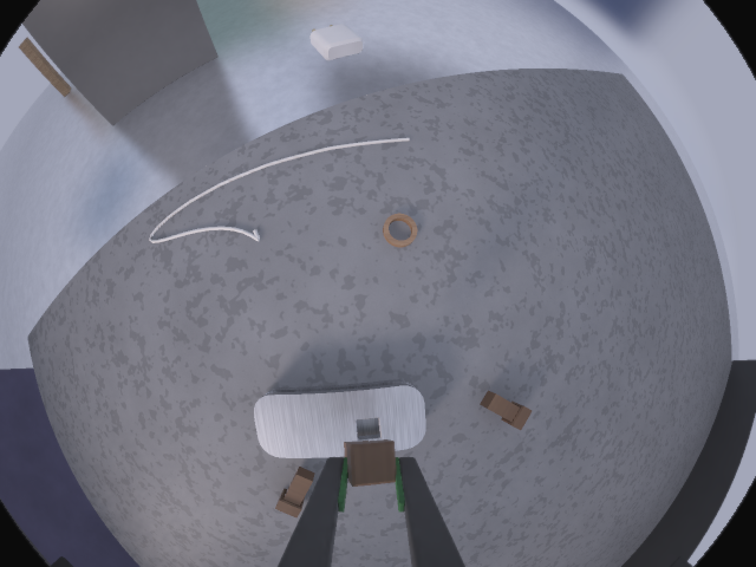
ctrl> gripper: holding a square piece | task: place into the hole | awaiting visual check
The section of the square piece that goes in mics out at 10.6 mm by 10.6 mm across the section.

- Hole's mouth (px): (368, 429)
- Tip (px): (356, 452)
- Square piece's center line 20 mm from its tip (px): (365, 458)
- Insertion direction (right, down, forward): [-0.08, 0.17, 0.98]
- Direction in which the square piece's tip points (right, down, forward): [-0.22, 0.49, 0.84]
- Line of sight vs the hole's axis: 23°
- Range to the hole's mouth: 15.1 cm
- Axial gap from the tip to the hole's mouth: 27 mm
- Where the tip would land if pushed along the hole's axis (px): (355, 430)
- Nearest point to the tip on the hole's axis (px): (372, 451)

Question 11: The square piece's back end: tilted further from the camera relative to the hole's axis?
No

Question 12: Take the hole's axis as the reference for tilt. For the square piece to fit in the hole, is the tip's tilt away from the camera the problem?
Yes

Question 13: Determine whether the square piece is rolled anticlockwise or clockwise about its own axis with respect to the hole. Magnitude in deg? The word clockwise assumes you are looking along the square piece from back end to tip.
5° clockwise

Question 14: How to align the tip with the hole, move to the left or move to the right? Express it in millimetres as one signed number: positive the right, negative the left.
7

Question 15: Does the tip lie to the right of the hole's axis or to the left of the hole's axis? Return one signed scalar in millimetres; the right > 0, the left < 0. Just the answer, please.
-7

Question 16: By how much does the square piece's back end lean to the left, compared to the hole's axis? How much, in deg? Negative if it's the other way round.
-11

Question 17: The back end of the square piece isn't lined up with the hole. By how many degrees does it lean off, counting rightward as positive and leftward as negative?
+11°
